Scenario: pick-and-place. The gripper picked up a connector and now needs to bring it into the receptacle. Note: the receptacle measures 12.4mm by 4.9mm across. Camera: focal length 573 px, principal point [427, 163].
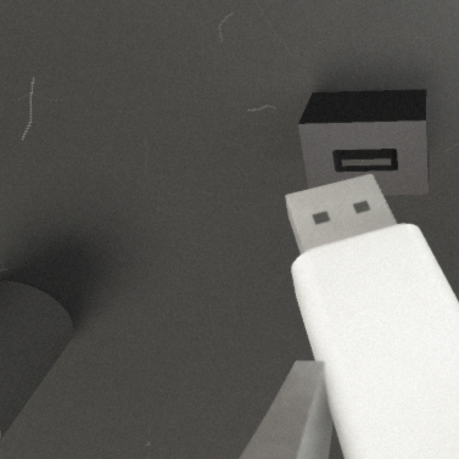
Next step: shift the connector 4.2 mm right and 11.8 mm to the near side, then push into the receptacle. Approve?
Not yet. That move goes the wrong way. Tilt the connector's back end 26 degrees left and 6 degrees to the near side, pivoting on its tip. Roll it 2 degrees counterclockwise, as seen from its back end. Shift the connector 4.2 mm right and 11.8 mm to the far side. Then slide it straight in.
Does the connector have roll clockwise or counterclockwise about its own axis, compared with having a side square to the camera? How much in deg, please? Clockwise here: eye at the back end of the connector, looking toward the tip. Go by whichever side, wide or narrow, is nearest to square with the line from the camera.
12 degrees clockwise
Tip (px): [330, 194]
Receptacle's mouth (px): [365, 160]
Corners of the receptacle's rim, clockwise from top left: [332, 150], [396, 148], [398, 170], [335, 172]
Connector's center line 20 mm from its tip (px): [379, 313]
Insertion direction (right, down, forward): [0.01, -0.51, 0.86]
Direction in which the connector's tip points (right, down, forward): [-0.39, -0.64, 0.67]
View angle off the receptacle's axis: 31 degrees
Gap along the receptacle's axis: 30.9 mm
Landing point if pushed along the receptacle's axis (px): [356, 101]
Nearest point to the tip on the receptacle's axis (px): [344, 265]
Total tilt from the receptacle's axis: 27 degrees
